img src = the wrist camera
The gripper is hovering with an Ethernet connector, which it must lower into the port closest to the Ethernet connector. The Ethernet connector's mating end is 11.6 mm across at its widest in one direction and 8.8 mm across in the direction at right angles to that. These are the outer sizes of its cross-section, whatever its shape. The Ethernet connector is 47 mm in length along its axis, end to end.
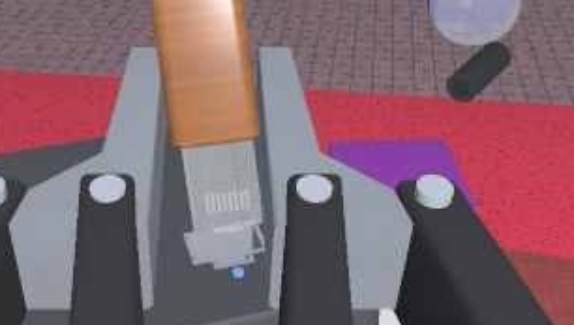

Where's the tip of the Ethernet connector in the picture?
[229, 220]

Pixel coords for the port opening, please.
[225, 241]

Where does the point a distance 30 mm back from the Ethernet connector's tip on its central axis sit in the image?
[204, 45]

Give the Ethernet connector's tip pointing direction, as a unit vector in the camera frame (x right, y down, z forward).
[0.14, 0.97, 0.21]

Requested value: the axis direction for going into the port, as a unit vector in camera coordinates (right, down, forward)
[0.04, 0.87, 0.49]

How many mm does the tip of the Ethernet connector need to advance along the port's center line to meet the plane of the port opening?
8.4 mm

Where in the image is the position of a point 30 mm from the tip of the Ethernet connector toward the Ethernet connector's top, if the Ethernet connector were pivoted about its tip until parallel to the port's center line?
[223, 61]

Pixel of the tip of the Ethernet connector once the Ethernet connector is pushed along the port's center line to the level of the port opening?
[230, 259]

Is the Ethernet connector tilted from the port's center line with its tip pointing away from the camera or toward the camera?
toward

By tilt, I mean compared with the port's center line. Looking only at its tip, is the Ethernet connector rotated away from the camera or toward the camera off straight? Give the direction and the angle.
Toward the camera, 17°

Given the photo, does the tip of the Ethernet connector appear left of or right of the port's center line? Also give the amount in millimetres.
right, 0.8 mm

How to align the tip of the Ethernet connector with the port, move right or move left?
left

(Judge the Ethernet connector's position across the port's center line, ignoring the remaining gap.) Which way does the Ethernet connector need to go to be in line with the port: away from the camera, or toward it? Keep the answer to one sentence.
It needs to go away from the camera.

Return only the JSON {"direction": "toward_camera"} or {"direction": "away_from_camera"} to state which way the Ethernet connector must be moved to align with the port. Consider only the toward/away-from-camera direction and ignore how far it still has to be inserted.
{"direction": "away_from_camera"}

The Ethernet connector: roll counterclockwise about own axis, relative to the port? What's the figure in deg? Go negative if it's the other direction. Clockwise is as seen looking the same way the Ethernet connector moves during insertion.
-14

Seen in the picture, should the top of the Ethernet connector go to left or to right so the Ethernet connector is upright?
right
